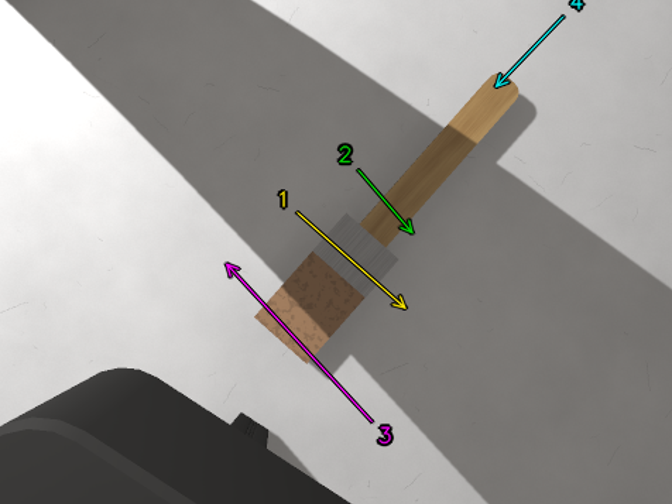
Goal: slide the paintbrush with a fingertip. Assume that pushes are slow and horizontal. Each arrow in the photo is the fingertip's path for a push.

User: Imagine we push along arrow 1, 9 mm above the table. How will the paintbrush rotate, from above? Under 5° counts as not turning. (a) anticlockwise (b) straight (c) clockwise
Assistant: a
